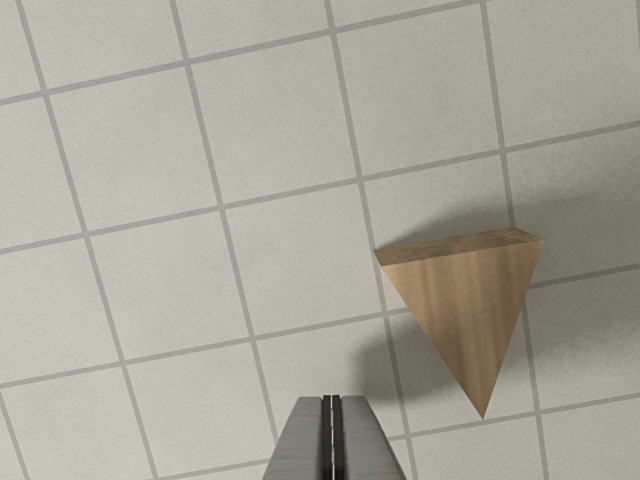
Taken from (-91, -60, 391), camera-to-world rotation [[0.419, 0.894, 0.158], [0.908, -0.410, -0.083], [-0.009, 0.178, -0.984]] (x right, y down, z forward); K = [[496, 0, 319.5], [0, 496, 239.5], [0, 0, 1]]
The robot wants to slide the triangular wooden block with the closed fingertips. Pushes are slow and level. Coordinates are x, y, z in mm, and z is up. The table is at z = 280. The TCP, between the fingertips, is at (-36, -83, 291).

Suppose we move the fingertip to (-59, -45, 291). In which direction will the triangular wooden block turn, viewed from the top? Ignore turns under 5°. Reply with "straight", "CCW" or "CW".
CW

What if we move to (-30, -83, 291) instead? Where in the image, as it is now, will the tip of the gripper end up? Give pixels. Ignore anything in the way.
(344, 448)
